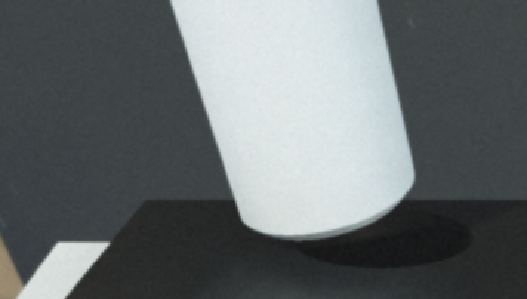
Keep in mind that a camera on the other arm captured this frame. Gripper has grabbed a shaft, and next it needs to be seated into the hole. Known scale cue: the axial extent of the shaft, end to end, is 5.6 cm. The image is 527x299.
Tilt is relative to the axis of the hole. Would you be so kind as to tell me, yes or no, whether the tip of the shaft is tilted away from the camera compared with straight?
Yes
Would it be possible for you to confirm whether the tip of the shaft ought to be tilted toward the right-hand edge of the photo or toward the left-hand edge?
It ought to be tilted toward the left-hand edge.
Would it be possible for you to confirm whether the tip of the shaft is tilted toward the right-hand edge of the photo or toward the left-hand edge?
It is tilted toward the right-hand edge.
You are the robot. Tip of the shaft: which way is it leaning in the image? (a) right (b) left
a
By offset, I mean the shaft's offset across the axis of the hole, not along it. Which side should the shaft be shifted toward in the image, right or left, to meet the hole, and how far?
Right, 5.3 mm
